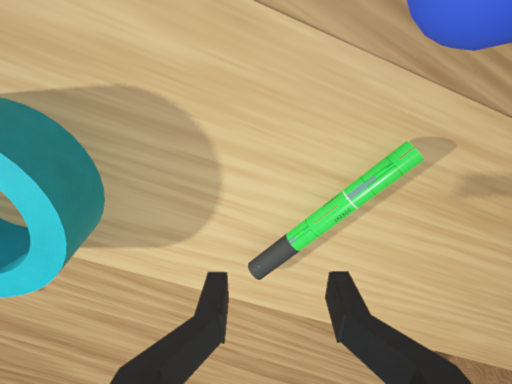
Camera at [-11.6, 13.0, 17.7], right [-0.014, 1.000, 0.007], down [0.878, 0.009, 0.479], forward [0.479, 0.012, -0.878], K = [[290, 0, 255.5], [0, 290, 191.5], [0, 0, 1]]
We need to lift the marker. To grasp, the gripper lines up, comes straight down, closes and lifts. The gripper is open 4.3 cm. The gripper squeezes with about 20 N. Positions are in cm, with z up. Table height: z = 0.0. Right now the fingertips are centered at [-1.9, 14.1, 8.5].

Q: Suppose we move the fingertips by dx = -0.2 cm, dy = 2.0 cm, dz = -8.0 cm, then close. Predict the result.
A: A finger hits the marker on the way in.

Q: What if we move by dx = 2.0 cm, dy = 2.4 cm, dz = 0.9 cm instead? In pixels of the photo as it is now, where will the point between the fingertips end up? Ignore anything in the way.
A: [329, 332]

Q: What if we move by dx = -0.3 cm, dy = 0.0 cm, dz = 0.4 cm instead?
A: [278, 287]

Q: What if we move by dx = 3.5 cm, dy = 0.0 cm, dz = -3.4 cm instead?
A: [270, 284]
